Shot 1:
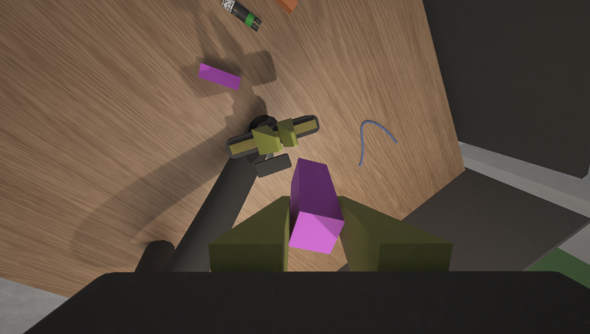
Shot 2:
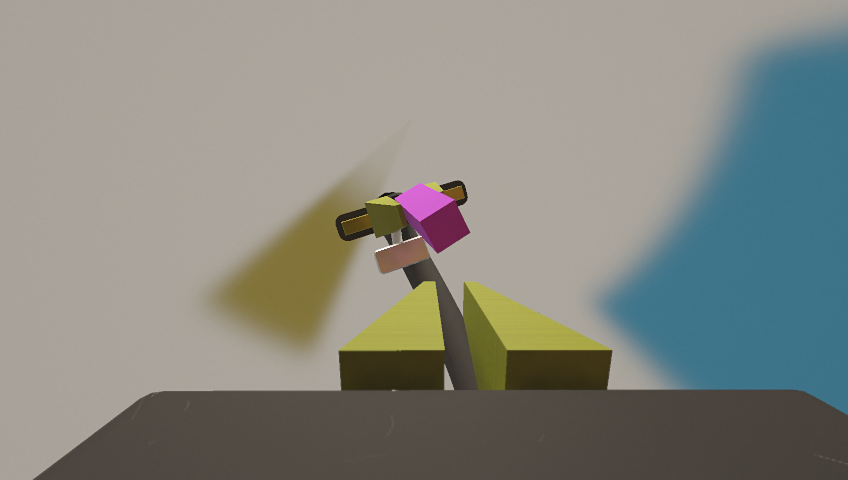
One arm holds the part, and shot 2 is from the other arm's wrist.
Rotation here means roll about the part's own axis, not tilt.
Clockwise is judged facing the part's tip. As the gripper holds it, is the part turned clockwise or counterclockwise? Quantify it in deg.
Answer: Counterclockwise, 15°
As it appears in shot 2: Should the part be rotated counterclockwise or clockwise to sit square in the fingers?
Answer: Clockwise
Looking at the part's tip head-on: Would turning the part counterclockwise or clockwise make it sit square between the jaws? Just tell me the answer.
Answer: Clockwise
